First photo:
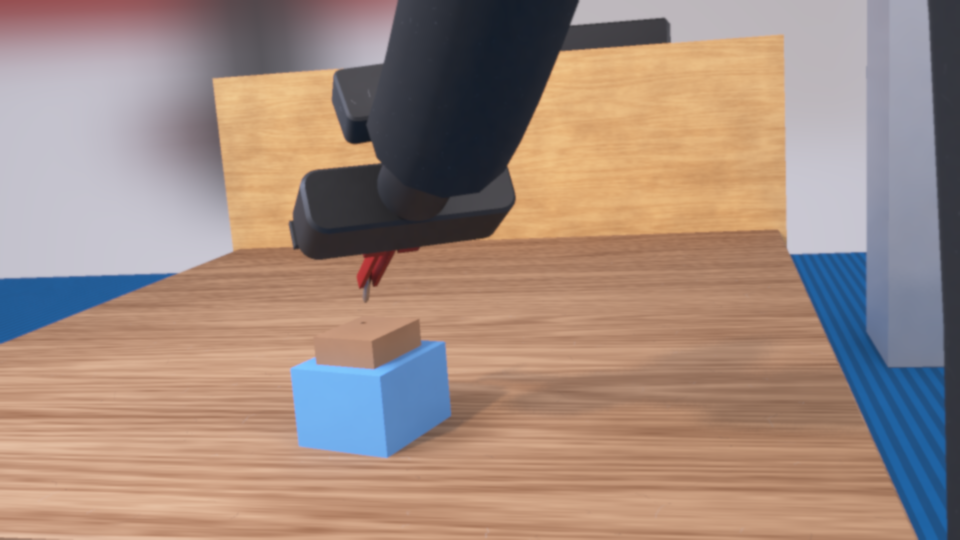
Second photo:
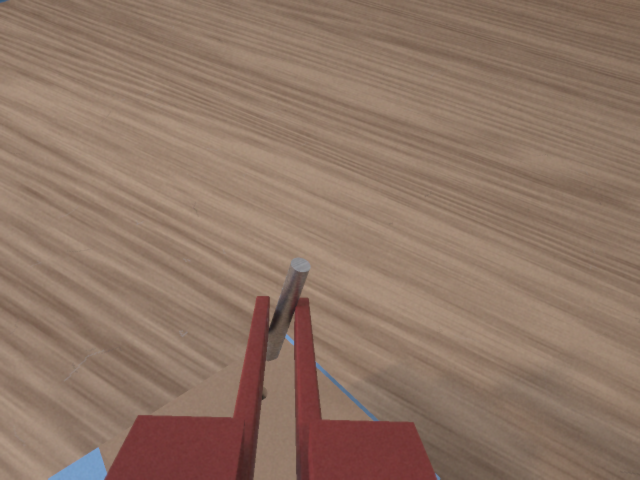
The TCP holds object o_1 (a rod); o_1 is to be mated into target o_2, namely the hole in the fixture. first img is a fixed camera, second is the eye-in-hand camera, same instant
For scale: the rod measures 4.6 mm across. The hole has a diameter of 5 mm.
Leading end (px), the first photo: (365, 302)
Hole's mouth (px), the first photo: (364, 322)
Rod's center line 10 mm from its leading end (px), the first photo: (366, 288)
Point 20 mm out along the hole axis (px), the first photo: (361, 294)
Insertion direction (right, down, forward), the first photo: [0.07, 0.98, 0.19]
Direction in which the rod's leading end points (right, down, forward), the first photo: [-0.11, 0.99, 0.12]
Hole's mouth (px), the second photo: (258, 393)
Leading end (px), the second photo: (268, 359)
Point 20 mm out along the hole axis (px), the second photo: (259, 346)
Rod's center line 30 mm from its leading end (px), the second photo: (294, 281)
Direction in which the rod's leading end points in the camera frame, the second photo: [-0.26, 0.73, 0.63]
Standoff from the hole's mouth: 13.4 mm
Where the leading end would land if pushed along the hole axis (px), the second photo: (267, 389)
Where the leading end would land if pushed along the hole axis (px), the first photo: (367, 321)
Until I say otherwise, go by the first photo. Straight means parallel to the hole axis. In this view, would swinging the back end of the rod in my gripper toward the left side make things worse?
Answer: No
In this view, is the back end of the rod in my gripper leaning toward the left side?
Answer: No
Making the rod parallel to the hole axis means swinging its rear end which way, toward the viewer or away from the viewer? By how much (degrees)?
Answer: Toward, 2.2°
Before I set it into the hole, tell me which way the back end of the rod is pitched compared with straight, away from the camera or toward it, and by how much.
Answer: Away from the camera by 2.2°
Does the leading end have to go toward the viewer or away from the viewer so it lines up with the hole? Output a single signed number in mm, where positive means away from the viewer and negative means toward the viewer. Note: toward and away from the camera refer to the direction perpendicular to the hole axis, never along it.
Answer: -1.8
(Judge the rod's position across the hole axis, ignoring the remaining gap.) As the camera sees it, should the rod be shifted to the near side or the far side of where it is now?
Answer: the near side
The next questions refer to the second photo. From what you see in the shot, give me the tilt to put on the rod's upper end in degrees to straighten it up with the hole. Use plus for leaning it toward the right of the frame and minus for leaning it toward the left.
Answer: -11.2°
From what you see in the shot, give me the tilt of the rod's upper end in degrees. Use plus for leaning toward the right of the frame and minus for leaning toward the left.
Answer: 11.2°
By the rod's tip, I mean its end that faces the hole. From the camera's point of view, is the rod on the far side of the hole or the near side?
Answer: The far side
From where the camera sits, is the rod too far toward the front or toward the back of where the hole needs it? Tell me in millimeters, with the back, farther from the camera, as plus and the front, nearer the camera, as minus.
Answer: +1.2 mm
